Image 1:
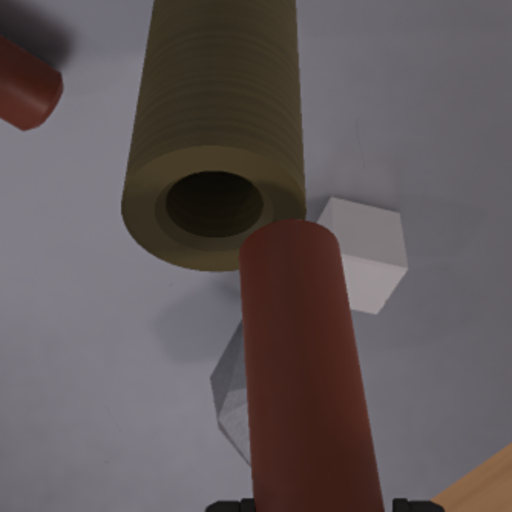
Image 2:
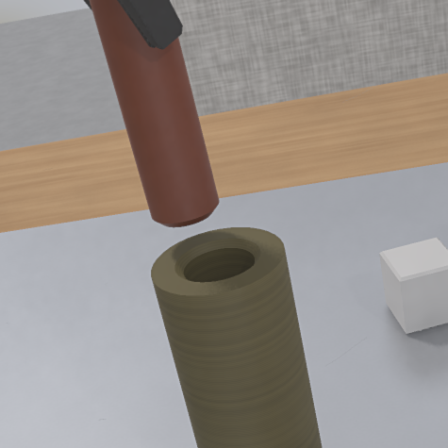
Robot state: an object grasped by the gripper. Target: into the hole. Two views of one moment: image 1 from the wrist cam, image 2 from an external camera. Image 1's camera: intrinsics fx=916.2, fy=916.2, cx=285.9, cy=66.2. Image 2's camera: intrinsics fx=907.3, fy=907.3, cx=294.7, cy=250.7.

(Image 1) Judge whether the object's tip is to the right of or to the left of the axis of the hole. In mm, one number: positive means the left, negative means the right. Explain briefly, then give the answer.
Tip at (288, 244), hole at (214, 212)
Gap along the axis ≈ 7.0 mm
Pushed straight in, it lands at (287, 212)
Its miss has a component of 73.2 px to the right
Scale that way ≈ 5.95 px/mm
Offset = 73.2 / 5.95 = 12.3 mm
=> -12.3
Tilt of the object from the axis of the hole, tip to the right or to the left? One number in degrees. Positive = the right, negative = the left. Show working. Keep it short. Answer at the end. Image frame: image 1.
Tip at (288, 244)
30 mm back along its center line: (307, 414)
If it were straight, that would be at (293, 414)
The difference has a component of 14.6 px to the right
At about 7.3 px/mm, that's 14.6 / 7.3 = 2.0 mm
Its tail end leans asin(2.0 / 30) = 4° that way, so its tip points to the left
=> -4
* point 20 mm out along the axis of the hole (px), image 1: (208, 311)
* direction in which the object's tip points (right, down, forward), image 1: [-0.09, -0.62, 0.78]
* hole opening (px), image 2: (217, 259)
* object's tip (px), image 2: (187, 216)
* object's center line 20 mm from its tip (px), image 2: (166, 136)
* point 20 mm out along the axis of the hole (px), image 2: (199, 180)
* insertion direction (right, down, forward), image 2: [0.16, 0.87, 0.47]
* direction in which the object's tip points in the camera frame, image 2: [0.19, 0.89, 0.42]
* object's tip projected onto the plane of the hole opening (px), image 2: (193, 242)
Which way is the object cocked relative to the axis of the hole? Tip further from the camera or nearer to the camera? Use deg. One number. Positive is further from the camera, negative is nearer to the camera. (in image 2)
-4
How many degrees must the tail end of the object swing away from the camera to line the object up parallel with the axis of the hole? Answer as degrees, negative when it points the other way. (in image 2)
-4
